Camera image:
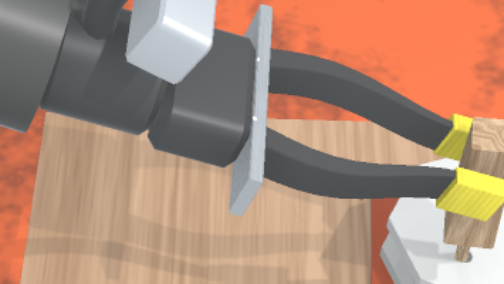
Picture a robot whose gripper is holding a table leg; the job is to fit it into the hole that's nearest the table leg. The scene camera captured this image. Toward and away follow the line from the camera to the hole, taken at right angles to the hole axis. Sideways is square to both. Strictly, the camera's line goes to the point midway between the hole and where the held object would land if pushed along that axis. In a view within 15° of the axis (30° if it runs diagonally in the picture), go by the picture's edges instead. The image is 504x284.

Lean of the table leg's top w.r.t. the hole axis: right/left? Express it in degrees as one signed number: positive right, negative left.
-1.5
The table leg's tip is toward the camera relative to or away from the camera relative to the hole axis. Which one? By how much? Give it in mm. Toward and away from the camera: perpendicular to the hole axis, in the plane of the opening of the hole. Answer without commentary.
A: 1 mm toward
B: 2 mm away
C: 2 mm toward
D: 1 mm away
C
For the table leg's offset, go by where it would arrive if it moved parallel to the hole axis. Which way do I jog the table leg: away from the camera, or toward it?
away
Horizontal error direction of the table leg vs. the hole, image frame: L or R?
L
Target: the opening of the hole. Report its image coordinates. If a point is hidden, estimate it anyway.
[464, 255]
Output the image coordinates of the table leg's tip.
[460, 257]
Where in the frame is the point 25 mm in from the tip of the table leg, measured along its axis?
[469, 225]
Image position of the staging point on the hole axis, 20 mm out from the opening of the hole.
[472, 230]
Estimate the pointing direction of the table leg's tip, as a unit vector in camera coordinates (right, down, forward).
[0.10, 0.58, 0.81]
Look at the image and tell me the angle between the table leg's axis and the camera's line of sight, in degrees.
37.5°
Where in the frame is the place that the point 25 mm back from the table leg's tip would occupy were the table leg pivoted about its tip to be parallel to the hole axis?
[471, 225]
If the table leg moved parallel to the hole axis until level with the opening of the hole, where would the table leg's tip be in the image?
[460, 257]
